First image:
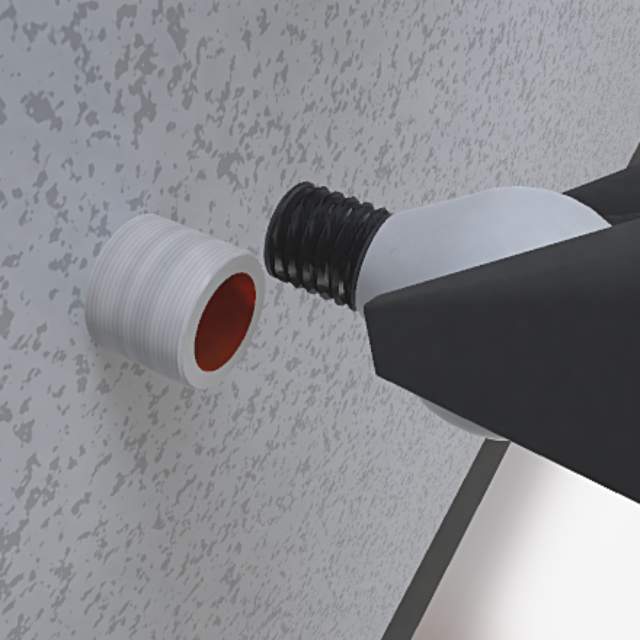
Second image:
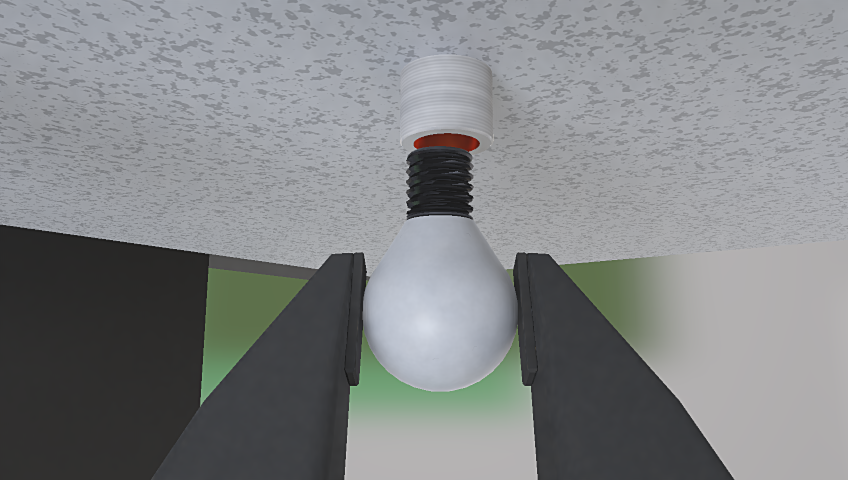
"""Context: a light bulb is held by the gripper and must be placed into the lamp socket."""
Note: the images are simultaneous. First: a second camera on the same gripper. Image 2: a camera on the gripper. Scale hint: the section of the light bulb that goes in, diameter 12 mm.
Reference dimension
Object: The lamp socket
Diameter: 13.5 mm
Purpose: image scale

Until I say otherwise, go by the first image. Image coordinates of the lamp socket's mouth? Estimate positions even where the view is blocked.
[226, 322]
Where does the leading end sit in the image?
[289, 229]
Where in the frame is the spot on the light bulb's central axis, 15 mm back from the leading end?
[406, 274]
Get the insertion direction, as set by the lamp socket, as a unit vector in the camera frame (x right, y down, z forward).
[-0.86, -0.37, 0.35]
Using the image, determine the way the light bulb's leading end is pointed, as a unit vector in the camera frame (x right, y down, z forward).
[-0.86, -0.37, 0.35]
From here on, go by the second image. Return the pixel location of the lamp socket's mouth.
[446, 144]
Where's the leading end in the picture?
[439, 155]
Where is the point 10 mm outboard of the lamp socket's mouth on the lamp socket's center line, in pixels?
[446, 192]
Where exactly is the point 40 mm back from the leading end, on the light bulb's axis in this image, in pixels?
[440, 388]
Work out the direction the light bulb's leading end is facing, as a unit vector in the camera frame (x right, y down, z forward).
[0.00, -0.99, 0.17]
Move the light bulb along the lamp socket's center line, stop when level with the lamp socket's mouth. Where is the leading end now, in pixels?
[439, 116]
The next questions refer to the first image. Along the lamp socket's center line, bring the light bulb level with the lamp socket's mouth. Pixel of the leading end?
[236, 209]
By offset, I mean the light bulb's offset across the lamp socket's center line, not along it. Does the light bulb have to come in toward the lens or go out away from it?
out
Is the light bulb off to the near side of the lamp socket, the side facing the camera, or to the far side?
near
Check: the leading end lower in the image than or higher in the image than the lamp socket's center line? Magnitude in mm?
higher, 13.2 mm
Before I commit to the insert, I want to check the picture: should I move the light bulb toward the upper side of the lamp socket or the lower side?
Move it toward the lower side in the picture.
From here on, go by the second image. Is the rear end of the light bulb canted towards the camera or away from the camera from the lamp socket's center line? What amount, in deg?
0°
